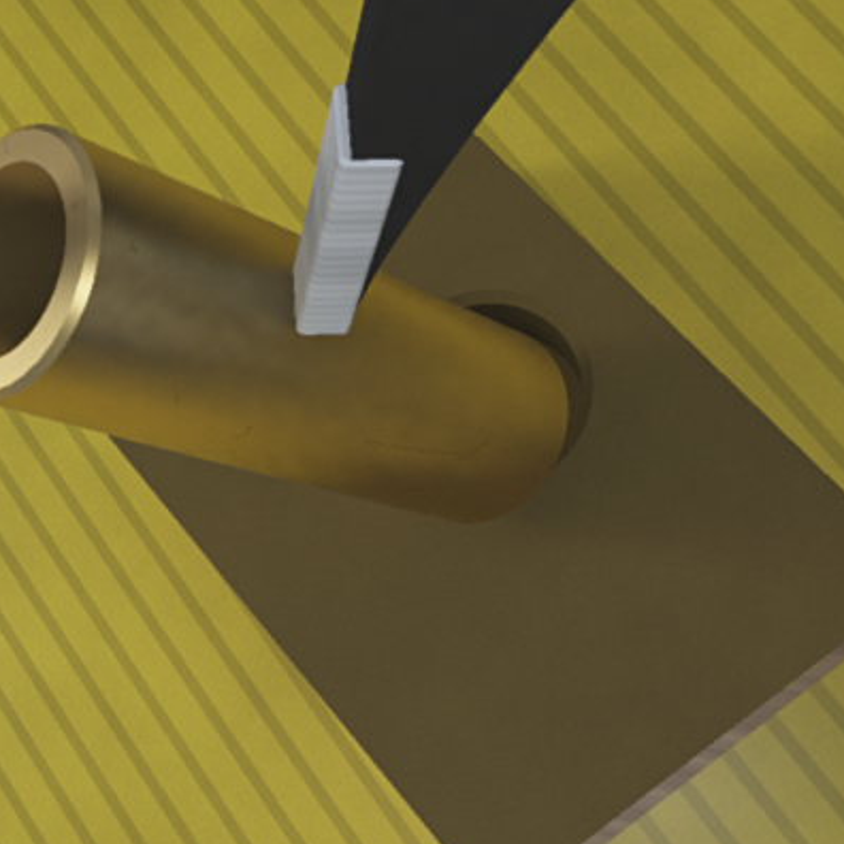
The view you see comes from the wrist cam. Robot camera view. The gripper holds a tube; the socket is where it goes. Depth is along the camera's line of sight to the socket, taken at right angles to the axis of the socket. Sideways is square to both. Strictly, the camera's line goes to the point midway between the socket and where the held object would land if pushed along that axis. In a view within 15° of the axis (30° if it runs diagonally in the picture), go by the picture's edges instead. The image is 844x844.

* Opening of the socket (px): (480, 392)
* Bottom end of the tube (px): (477, 426)
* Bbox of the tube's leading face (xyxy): [396, 328, 567, 523]
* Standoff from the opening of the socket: 10.7 mm
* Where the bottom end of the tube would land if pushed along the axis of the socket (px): (484, 441)
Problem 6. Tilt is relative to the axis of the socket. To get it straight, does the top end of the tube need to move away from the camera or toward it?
Toward
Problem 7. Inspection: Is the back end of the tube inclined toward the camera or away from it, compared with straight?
The back end is inclined 10° away from the camera.
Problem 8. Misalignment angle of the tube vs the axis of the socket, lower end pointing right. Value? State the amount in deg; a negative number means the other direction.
24
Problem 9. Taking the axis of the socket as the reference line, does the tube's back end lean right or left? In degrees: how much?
Left, 24 degrees
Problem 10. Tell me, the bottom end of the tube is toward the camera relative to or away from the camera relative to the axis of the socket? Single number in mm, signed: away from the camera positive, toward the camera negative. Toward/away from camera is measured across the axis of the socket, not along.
-8.6
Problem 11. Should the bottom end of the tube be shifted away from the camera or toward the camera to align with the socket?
Away
